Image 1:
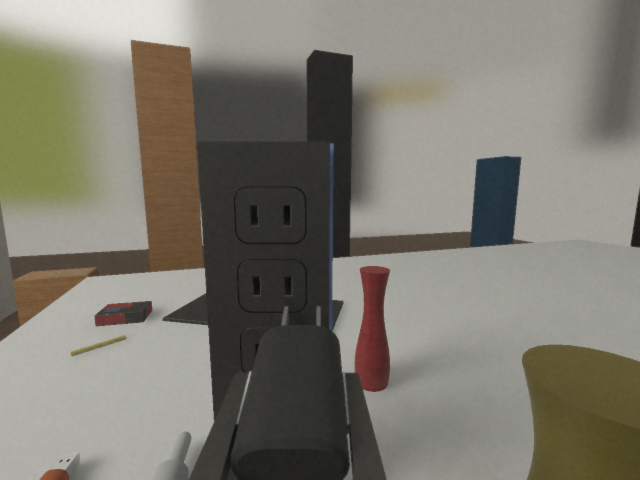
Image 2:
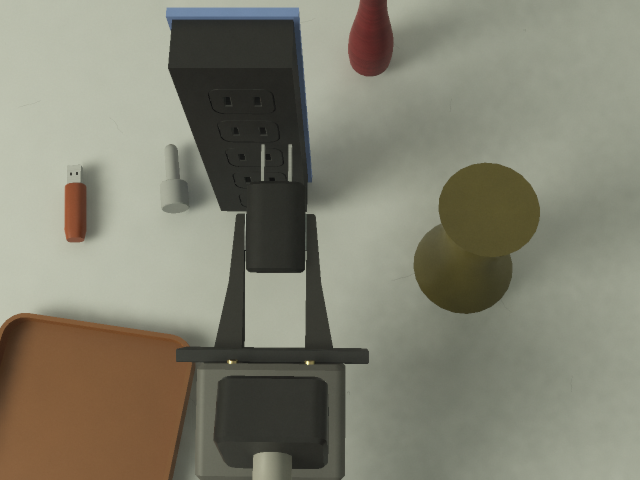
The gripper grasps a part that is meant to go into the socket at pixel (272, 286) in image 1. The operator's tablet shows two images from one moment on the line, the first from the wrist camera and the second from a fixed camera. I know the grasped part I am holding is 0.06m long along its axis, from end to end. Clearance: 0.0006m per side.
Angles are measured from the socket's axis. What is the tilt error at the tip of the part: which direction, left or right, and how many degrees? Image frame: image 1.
Left, 4.1°

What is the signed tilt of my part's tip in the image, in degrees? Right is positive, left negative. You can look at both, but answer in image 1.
-4.1°

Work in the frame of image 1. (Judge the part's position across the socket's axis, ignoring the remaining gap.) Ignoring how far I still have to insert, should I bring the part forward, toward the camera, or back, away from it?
I should bring it forward.

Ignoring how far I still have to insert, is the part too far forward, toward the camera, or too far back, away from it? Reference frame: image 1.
It's too far back.

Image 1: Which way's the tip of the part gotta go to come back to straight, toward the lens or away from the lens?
Away

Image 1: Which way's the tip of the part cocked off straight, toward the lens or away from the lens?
Toward

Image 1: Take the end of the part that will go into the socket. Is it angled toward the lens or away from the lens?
Toward the lens

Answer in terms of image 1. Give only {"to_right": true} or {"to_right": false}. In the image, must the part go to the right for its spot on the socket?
{"to_right": false}
